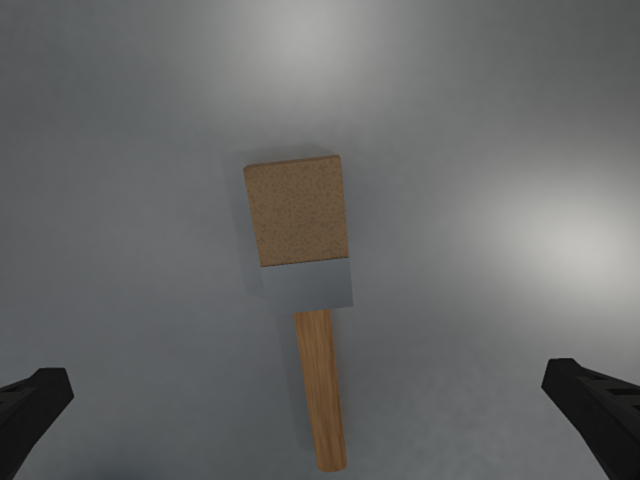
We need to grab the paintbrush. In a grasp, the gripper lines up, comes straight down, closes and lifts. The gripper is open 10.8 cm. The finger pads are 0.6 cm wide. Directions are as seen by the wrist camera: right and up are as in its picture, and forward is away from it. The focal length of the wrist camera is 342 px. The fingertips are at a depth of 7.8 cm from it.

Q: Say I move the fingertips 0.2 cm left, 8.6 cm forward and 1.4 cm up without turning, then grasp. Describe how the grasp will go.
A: It's held firmly, and lifts cleanly.
